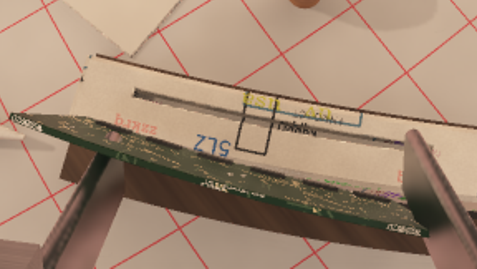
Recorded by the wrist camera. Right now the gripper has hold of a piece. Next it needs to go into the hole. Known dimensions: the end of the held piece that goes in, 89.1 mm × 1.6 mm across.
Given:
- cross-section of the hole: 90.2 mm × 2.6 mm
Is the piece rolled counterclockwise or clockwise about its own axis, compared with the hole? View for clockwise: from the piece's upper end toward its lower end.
clockwise
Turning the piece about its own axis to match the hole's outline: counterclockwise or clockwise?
counterclockwise
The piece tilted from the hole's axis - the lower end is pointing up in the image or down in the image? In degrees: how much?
up, 11 degrees
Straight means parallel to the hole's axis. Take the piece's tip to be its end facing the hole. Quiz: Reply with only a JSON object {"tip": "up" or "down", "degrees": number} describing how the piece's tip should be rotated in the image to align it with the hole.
{"tip": "down", "degrees": 11}
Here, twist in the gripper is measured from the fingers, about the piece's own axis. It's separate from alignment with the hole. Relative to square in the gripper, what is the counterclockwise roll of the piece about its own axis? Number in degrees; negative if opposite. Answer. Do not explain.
-16
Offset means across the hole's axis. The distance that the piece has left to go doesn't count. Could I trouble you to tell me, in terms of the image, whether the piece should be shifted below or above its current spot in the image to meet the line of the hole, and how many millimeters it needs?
Above, 13 mm
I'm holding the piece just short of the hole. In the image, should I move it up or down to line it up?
up
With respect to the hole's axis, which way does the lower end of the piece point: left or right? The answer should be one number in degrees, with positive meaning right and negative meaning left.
0
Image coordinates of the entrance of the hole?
(282, 125)
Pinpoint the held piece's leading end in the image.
(236, 165)
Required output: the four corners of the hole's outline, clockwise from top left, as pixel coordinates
(138, 89), (429, 145), (428, 153), (136, 97)
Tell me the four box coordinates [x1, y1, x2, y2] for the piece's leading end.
[92, 118, 383, 202]
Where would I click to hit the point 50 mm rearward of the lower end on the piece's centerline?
(227, 181)
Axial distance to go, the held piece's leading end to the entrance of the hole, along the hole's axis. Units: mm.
Can't tell exactly from nearly end-on: roughly 0 to 20 mm. A look from the side would settle it.
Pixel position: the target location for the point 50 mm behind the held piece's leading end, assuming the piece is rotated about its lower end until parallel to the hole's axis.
(229, 135)
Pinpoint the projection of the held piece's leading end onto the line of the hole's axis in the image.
(282, 122)
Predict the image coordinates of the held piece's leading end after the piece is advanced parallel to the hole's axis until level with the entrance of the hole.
(236, 167)
